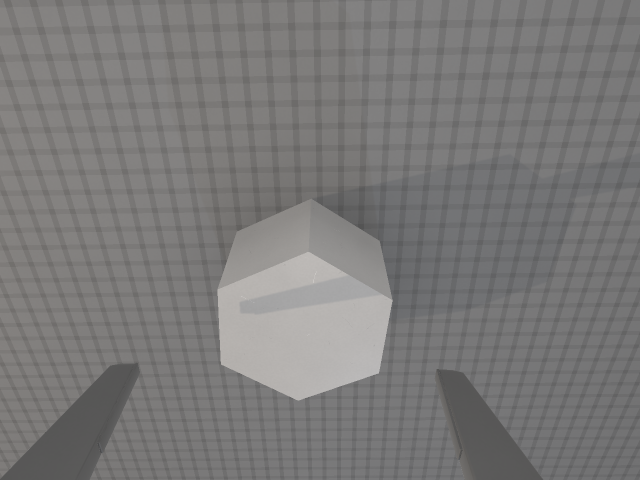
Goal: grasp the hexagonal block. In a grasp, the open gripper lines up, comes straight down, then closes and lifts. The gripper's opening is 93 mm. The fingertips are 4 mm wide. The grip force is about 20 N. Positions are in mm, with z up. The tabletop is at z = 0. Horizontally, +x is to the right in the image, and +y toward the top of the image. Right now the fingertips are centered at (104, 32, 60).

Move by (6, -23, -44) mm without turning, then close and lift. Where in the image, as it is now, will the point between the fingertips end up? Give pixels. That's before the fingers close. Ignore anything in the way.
(309, 334)

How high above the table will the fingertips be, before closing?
16 mm

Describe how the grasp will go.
It slips out as the fingers close.

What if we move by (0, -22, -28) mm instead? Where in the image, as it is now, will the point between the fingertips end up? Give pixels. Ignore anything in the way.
(294, 359)

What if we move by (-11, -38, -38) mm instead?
(271, 368)

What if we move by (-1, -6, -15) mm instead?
(288, 351)

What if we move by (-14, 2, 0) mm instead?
(242, 365)

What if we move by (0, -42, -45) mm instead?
(297, 364)

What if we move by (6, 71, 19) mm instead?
(297, 185)

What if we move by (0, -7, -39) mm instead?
(294, 309)

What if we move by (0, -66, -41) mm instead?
(298, 409)
